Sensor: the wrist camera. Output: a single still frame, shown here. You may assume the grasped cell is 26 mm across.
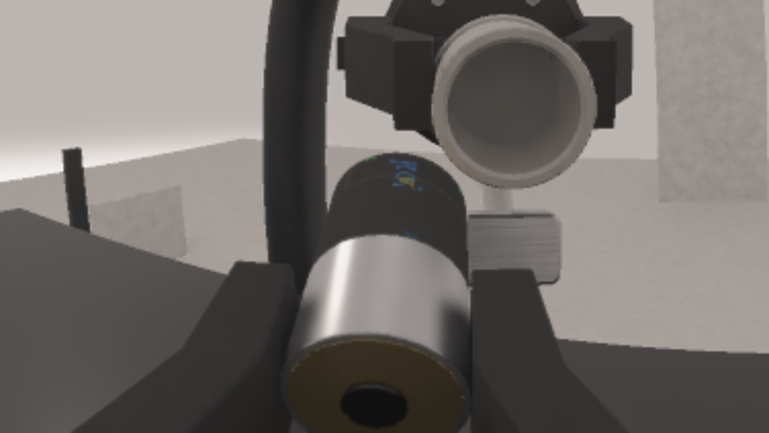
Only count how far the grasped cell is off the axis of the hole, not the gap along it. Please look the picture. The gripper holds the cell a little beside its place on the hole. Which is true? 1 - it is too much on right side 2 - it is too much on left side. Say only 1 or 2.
2

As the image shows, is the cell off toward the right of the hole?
No

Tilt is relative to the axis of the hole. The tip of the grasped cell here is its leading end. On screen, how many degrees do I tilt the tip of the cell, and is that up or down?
15°, down

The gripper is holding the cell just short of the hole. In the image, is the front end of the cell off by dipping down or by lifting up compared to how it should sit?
up

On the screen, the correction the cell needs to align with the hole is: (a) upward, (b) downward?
(a) upward

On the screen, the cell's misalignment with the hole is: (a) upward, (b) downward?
(b) downward

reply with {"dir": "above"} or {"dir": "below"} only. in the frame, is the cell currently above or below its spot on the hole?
{"dir": "below"}
